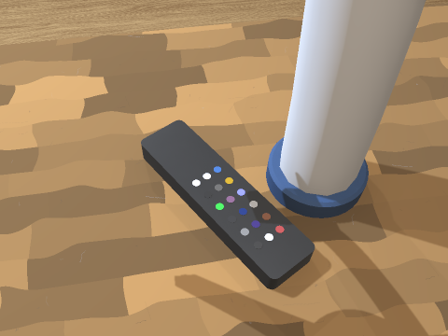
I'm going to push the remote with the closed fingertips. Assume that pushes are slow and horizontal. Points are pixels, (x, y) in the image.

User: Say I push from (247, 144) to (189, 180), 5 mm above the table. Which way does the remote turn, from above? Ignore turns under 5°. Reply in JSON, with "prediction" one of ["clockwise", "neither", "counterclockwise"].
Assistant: {"prediction": "counterclockwise"}
